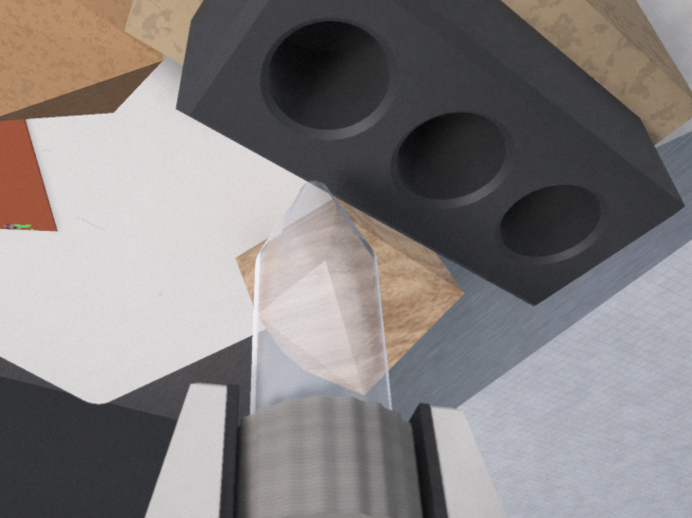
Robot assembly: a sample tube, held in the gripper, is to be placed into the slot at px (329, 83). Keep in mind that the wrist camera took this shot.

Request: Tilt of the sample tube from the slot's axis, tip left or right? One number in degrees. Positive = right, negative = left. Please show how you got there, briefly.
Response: Tip at (313, 191)
30 mm back along its center line: (319, 366)
If it were straight, that would be at (318, 361)
The difference has a component of 0.3 px right
At about 8.4 px/mm, that's 0.3 / 8.4 = 0.0 mm
Its back end leans asin(0.0 / 30) = 0° that way
Final answer: 0

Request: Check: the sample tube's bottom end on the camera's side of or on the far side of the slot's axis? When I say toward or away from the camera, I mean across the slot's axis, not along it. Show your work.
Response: Tip at (313, 191), slot at (329, 83)
Gap along the axis ≈ 9.3 mm
Pushed straight in, it lands at (312, 150)
Its miss has a component of 66.2 px away from the camera
Scale that way ≈ 5.75 px/mm
Offset = 66.2 / 5.75 = 11.5 mm
Final answer: Far side

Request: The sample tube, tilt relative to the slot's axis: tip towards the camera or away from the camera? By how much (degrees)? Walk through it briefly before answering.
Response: Tip at (313, 191)
30 mm back along its center line: (319, 366)
If it were straight, that would be at (318, 361)
The difference has a component of 5.5 px away from the camera
At about 4.76 px/mm, that's 5.5 / 4.76 = 1.2 mm
Its back end leans asin(1.2 / 30) = 2° that way, so its tip points towards the camera
Final answer: 2° towards
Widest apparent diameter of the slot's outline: 123 px
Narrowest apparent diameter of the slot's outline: 108 px
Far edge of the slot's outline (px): (330, 134)
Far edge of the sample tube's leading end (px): (314, 201)
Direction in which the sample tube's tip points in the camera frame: [-0.03, -0.81, 0.59]
